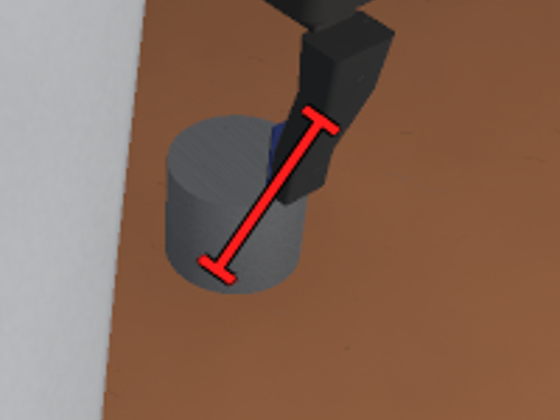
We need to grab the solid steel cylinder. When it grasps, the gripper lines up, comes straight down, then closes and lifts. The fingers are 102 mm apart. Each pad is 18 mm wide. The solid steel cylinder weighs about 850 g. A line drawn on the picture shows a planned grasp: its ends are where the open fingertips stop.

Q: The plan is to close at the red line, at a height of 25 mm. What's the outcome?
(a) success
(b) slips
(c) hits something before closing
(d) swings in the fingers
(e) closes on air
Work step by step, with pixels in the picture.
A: Open fingertips: (217, 269) and (320, 120)
Way in: clear.
The fingers overlap it by 21 mm from their tips.
Width at the pads: 54 mm
Once gripped, the pads press on it about 5° from head-on.
Weight: about 850 g
Center of mass: (235, 204), 10 mm horizontally from the middle of where it's gripped
The pads can hold that.
Answer: a
